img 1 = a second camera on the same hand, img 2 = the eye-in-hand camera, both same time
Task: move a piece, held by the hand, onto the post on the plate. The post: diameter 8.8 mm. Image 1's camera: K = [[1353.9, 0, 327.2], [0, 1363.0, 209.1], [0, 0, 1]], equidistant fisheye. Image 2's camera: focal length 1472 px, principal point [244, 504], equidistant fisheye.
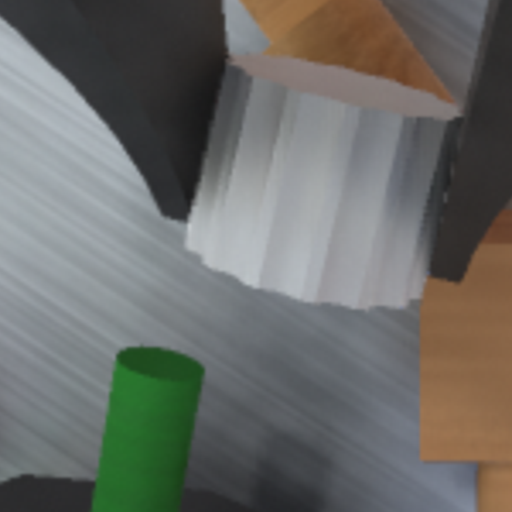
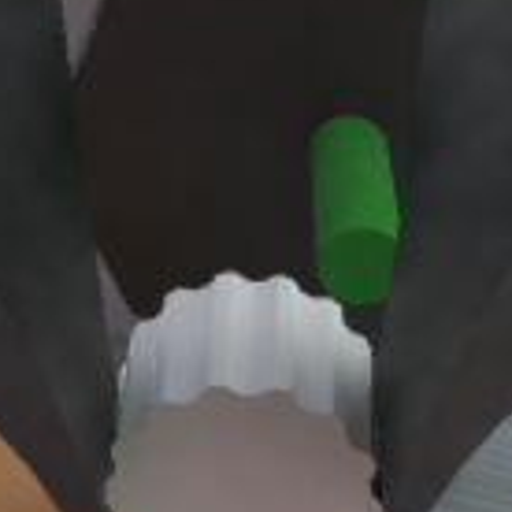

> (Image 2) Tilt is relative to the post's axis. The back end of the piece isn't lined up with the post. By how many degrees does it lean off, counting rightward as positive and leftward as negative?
-2°
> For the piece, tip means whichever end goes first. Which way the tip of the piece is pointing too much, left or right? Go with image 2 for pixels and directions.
It points too much to the right.
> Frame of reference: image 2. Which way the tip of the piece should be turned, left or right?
It should be turned to the left.
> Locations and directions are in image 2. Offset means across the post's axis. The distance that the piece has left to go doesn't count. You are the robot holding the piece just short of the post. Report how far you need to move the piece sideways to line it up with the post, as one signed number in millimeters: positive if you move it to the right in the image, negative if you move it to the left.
+11.6 mm
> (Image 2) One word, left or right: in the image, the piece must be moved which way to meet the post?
right
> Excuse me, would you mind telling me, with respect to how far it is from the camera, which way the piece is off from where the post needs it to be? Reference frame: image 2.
Too far from the camera
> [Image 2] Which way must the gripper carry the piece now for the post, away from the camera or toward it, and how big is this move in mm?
Toward the camera, 5.5 mm.
